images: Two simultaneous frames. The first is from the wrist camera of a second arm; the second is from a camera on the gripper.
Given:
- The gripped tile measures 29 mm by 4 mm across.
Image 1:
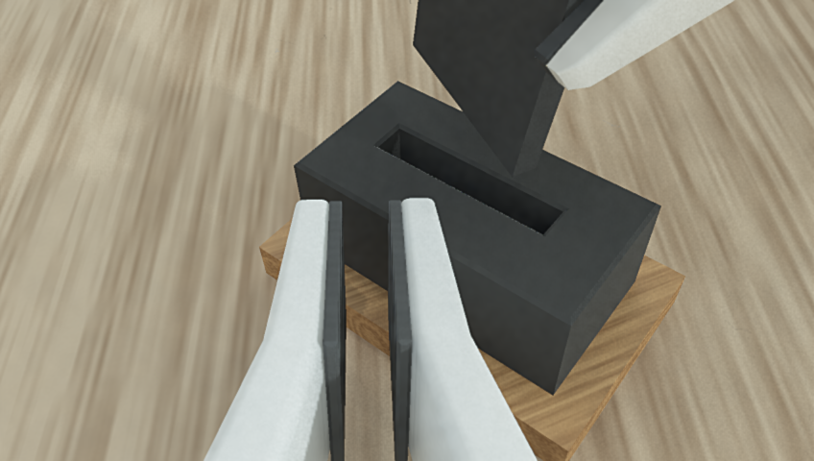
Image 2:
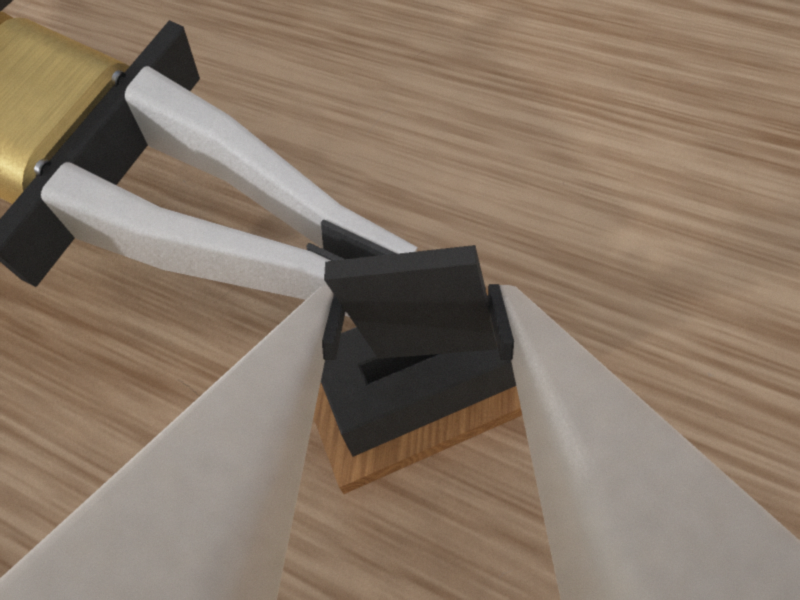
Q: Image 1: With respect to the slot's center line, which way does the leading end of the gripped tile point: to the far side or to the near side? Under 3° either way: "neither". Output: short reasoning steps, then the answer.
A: If it were straight, the gripped tile would be seen about 50° from end-on
It's seen about 46° from end-on
Its upper end leans 50 - 46 = 4° to the near side, so its leading end points to the far side
Answer: Far side
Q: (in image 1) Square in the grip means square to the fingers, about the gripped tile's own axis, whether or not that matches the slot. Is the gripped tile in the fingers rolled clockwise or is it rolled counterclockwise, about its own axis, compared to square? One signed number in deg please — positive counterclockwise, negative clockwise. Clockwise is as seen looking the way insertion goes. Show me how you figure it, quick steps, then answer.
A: Across its leading end, its midline runs from [458, 107] to [482, 100]
Square in the fingers, that would run from [458, 107] to [482, 100]
So it's rolled about 0°
Answer: 0
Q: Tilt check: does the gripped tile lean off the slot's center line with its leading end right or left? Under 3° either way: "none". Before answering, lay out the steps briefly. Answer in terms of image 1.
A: Leading end at [470, 103]
10 mm back along its center line: [482, 52]
If it were straight, that would be at [473, 47]
The difference has a component of 8.8 px right
At about 7.29 px/mm, that's 8.8 / 7.29 = 1.2 mm
Its upper end leans asin(1.2 / 10) = 7° that way, so its leading end points left
Answer: Left
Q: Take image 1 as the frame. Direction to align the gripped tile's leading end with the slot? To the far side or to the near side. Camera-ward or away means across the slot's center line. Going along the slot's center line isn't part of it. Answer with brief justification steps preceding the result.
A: Image 1: leading end at [470, 103], slot at [466, 175]
Image 2: leading end at [436, 346], slot at [418, 350]
Let g be the gap along the axis, d the offset away from image 1's camera, and s the offset to the right in image 1
s ≈ 0.1 mm
In image 1 it looks 10.6 mm out along the axis: 0.71 g + 0.71 d = 10.6
In image 2 it looks 0.4 mm out along the axis: 0.43 g - 0.59 d - 0.68 s = 0.4
Solving: g = 9.1 mm, d = 5.8 mm
Answer: Near side
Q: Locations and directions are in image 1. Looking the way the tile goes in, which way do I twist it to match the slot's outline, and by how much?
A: Counterclockwise, 24°
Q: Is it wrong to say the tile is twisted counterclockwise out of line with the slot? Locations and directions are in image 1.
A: Yes
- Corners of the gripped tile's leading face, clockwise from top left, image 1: [412, 46], [434, 39], [535, 168], [511, 177]
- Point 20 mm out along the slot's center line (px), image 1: [472, 68]
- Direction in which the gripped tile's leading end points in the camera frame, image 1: [-0.09, 0.57, 0.81]
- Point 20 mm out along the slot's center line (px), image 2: [413, 313]
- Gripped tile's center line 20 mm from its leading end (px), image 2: [420, 311]
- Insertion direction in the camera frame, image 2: [0.08, 0.50, 0.86]
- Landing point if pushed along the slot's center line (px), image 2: [438, 362]
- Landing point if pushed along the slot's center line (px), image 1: [468, 149]
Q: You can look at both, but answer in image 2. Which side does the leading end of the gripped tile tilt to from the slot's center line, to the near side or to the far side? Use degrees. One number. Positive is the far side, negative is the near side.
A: 2
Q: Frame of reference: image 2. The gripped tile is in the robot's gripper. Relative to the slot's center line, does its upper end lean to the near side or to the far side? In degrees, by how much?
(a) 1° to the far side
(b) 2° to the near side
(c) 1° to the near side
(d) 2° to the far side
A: b
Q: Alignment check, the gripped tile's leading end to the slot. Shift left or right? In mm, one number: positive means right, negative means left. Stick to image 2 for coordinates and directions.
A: -4.6
